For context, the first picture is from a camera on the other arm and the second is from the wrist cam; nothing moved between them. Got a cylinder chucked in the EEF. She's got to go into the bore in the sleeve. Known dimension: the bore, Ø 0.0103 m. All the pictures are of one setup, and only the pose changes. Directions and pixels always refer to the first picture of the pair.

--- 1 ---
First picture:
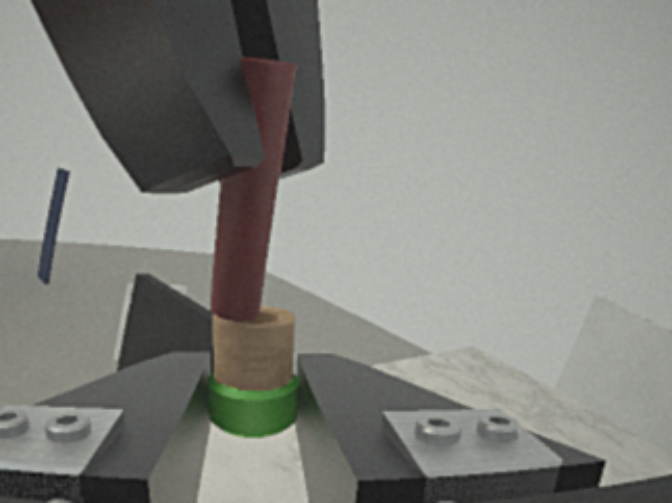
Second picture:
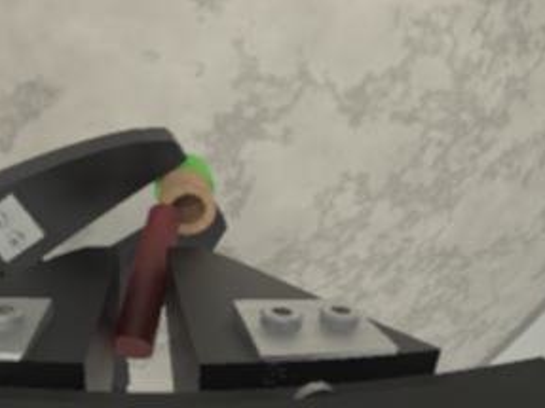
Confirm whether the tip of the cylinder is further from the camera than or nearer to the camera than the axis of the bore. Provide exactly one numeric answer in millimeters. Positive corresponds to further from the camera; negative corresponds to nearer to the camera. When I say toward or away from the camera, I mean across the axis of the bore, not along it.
-6.2
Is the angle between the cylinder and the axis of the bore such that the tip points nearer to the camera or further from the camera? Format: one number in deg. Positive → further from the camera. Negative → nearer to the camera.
17
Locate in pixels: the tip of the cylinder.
(235, 307)
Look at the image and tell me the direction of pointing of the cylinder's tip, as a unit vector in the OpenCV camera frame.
[-0.13, 0.79, 0.60]

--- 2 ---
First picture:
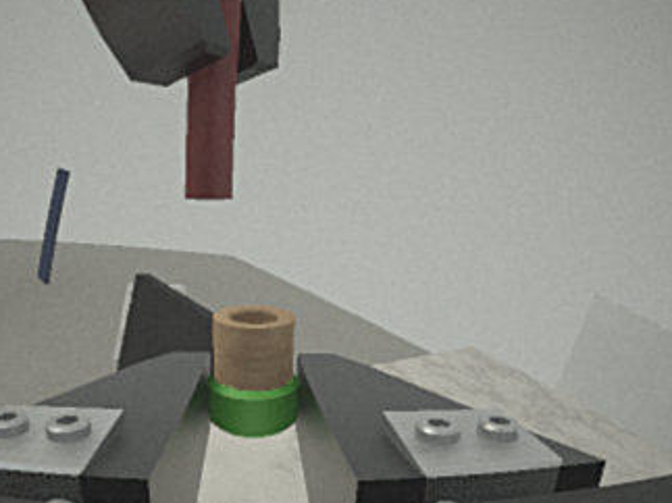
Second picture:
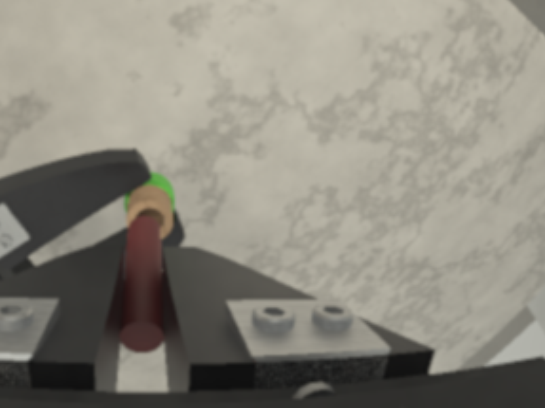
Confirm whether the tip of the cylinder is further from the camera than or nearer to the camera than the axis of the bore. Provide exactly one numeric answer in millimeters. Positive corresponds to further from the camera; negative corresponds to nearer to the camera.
3.9
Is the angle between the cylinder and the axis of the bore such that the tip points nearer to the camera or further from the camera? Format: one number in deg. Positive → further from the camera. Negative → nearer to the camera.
1
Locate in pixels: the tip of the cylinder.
(208, 198)
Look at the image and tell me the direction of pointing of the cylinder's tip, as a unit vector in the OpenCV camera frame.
[-0.04, 0.93, 0.37]

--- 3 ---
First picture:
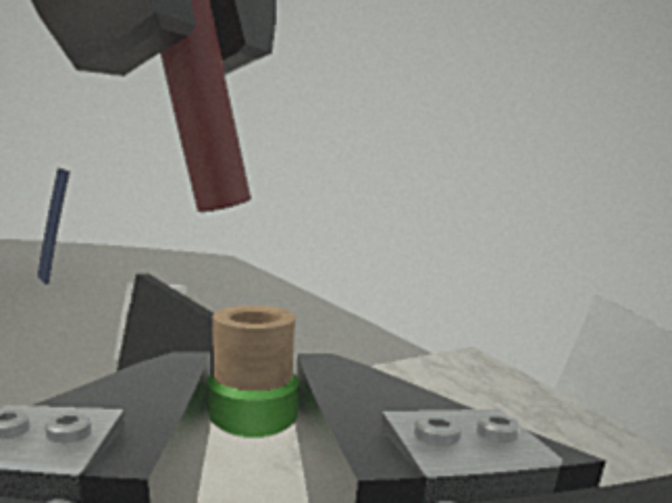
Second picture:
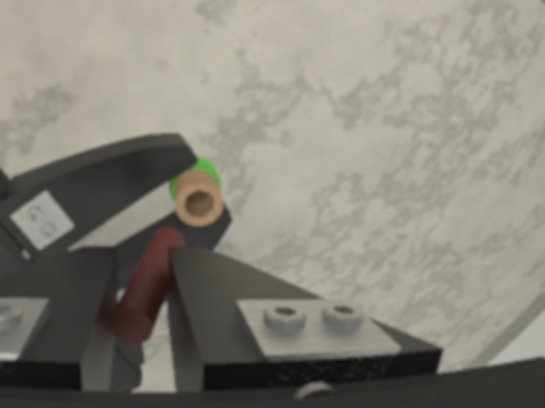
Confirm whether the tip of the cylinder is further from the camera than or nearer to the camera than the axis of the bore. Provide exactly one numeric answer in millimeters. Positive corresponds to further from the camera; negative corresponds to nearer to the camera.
-10.4
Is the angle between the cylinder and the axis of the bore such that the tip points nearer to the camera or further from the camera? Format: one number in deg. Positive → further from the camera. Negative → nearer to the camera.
7
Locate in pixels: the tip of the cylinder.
(224, 204)
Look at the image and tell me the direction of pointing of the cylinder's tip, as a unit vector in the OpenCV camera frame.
[0.19, 0.87, 0.46]

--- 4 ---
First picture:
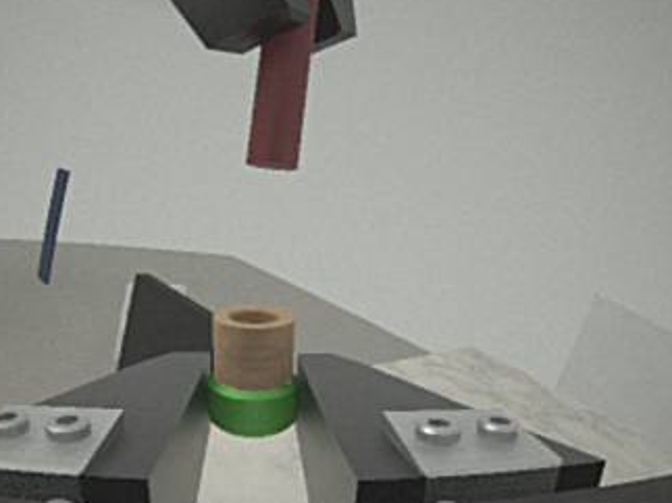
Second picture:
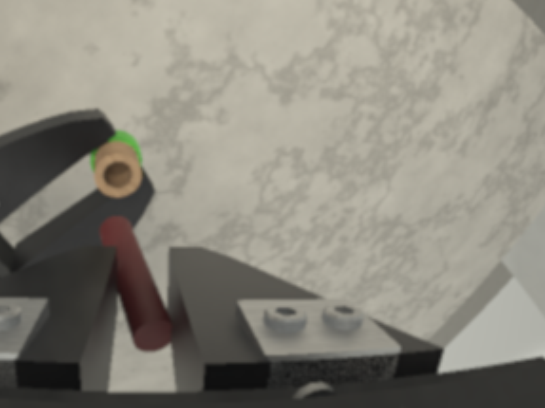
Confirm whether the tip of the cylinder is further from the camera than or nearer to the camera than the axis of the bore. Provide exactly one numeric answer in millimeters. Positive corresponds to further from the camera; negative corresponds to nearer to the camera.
-4.3
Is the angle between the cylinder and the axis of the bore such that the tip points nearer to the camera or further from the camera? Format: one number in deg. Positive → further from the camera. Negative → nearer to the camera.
-6
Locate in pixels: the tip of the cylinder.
(271, 166)
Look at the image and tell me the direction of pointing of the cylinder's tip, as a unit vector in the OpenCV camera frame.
[-0.11, 0.96, 0.24]

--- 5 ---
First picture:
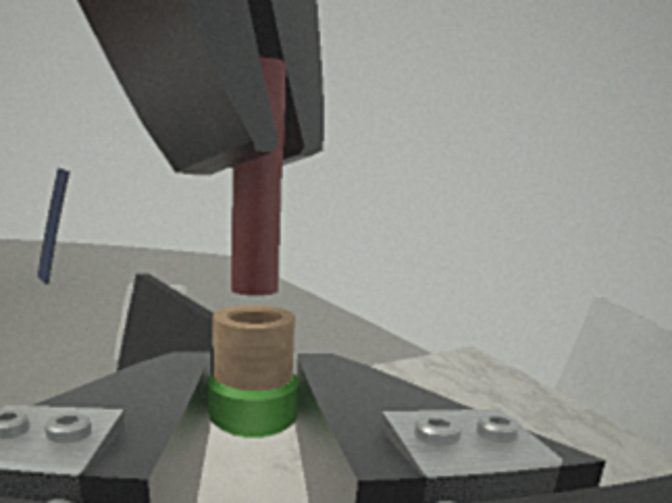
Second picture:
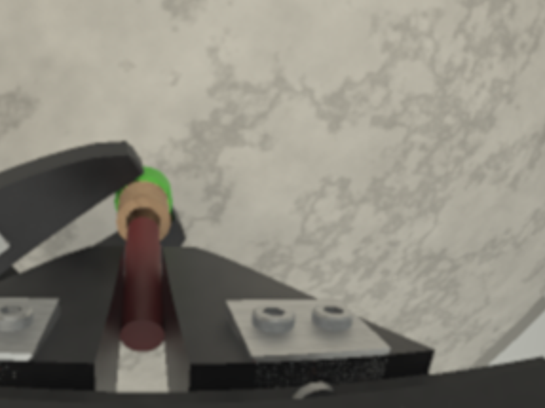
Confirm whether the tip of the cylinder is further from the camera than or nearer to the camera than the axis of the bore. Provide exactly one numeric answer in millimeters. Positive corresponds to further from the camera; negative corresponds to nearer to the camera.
0.0
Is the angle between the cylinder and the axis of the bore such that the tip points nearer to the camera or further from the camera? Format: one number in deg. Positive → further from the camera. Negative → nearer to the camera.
0
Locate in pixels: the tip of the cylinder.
(254, 290)
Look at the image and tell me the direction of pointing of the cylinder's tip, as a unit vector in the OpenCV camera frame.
[-0.03, 0.94, 0.35]
